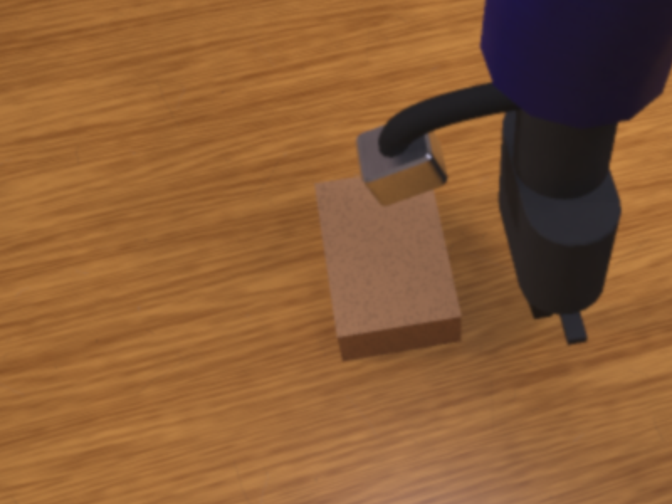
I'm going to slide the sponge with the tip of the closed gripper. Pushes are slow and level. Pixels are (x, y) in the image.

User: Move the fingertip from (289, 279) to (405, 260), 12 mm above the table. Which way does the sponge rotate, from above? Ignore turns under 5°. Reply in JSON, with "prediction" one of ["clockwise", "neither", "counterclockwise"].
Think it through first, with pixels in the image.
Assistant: In the image, it goes mostly right.
The center of mass is at (386, 261).
The push's line passes through the center of mass.
Pushing right, through the center of mass, slides it with almost no turn.
Answer: {"prediction": "neither"}
